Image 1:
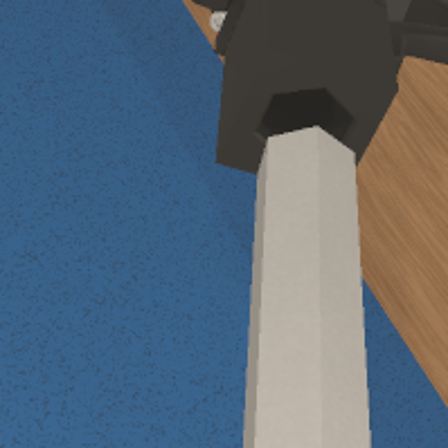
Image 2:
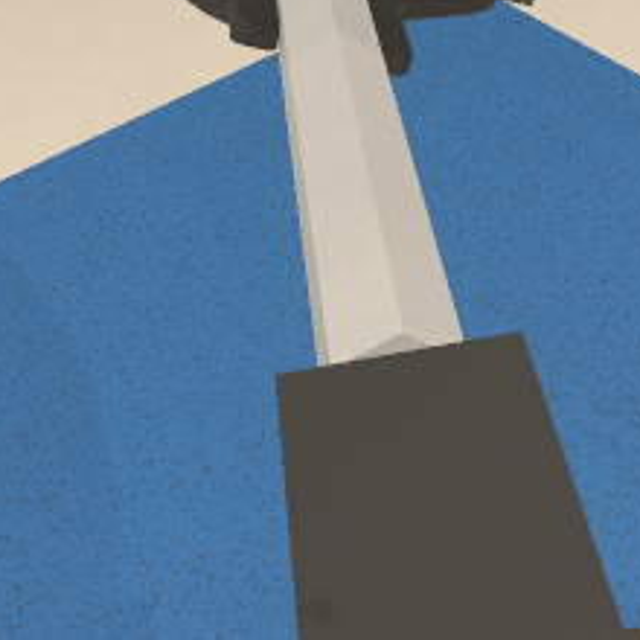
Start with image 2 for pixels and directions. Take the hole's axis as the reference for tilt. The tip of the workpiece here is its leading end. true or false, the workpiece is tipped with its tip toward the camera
true

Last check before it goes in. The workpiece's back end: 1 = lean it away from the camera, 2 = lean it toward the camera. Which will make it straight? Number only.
2
